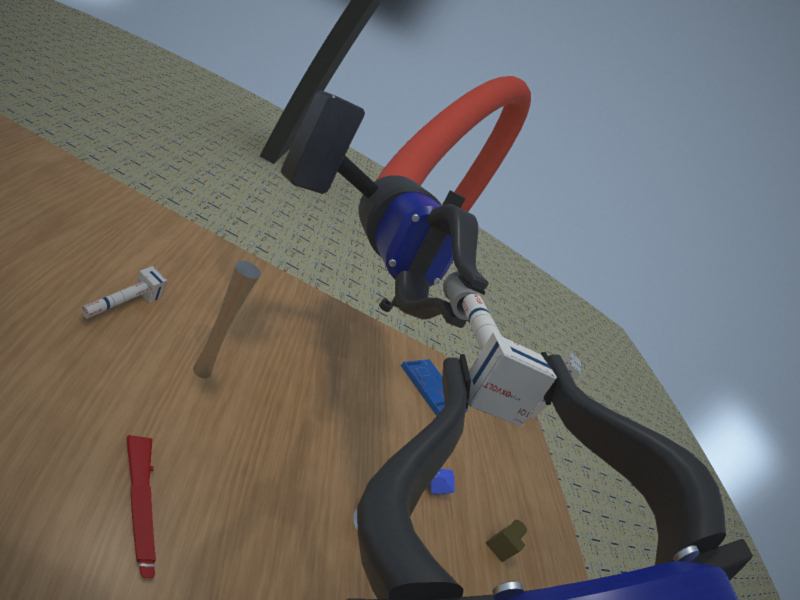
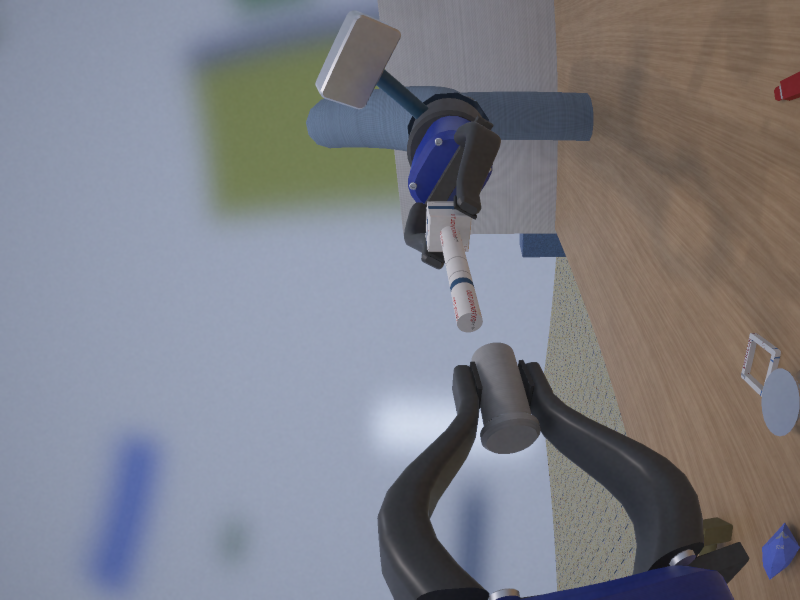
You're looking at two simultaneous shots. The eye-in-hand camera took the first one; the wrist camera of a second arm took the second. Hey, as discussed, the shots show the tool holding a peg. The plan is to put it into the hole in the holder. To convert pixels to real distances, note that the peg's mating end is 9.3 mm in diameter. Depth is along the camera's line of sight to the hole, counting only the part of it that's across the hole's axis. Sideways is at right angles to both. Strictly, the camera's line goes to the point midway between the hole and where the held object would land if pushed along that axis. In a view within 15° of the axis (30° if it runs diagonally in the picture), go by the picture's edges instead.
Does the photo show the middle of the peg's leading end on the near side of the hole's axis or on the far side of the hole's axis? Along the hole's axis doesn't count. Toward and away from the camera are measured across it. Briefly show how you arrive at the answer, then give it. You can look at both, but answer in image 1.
Image 1: leading end at [472, 303], hole at [467, 306]
Image 2: leading end at [469, 322], hole at [492, 358]
Let g be the gap along the axis, d the offset away from image 1's camera, and s the offset to the right in image 1
s ≈ 3.0 mm
In image 1 it looks -0.1 mm out along the axis: 0.38 g + 0.93 d - 0.02 s = -0.1
In image 2 it looks 14.1 mm out along the axis: 0.74 g - 0.63 d - 0.23 s = 14.1
Solving: g = 14.8 mm, d = -6.1 mm
=> Near side

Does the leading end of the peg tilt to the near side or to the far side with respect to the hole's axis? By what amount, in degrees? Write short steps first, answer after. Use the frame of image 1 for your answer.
If it were straight, the peg would be seen about 22° from end-on
It's seen about 22° from end-on
Its tail end leans 22 - 22 = 0°
=> 0 deg
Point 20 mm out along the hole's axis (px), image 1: [473, 321]
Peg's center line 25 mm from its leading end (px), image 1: [482, 324]
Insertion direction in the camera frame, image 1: [-0.01, -0.33, 0.94]
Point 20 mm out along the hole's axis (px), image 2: [483, 319]
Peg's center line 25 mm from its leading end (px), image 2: [460, 281]
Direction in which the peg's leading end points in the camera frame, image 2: [0.02, 0.62, -0.78]
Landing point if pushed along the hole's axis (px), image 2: [476, 352]
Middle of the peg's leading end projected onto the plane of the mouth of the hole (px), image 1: [467, 293]

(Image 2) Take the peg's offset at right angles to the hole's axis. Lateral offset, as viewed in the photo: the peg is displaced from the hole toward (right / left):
Left

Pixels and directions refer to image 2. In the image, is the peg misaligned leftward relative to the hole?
Yes
